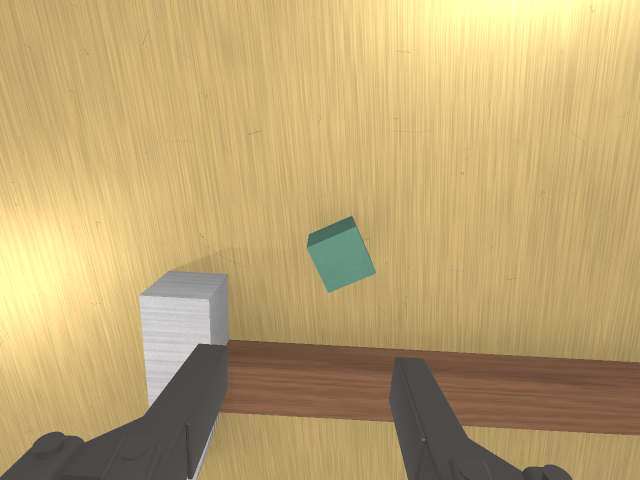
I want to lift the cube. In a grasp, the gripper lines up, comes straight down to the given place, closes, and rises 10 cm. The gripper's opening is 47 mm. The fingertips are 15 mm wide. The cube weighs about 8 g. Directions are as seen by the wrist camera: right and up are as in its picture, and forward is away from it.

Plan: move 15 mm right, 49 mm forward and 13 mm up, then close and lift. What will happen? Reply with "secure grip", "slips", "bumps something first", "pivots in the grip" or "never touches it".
slips

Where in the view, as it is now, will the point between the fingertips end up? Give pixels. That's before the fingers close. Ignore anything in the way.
(348, 298)

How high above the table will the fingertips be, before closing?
13 mm
